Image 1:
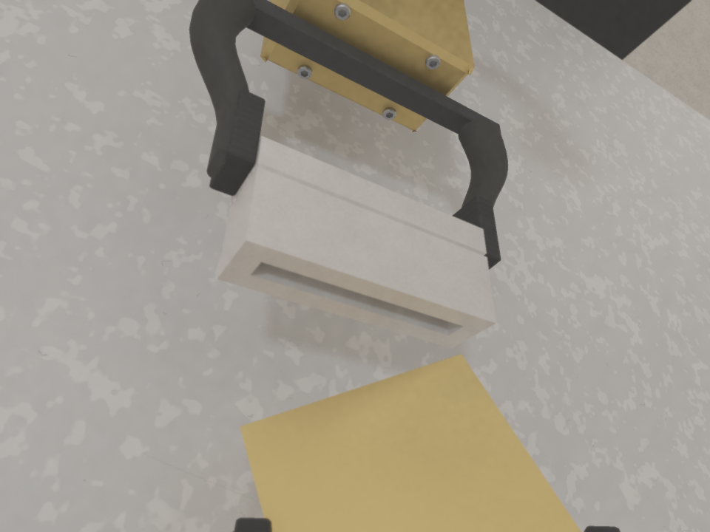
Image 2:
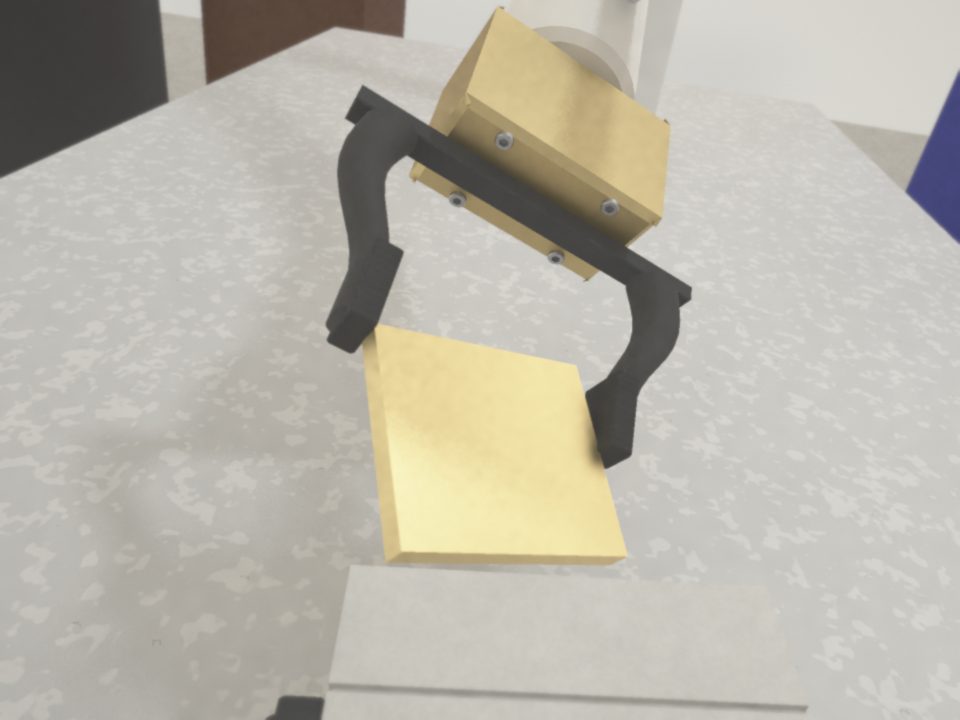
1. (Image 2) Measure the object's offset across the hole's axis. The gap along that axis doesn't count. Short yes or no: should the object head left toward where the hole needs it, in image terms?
No
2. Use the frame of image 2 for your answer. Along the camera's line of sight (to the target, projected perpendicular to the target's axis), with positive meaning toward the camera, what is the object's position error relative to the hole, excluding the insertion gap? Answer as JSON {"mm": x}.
{"mm": -10.0}
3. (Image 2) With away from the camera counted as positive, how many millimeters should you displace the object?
-10.0 mm
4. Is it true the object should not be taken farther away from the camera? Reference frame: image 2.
Yes
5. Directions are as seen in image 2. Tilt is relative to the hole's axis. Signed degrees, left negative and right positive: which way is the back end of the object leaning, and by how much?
-8°
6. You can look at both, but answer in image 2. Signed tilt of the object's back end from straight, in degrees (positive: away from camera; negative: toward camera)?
-25°
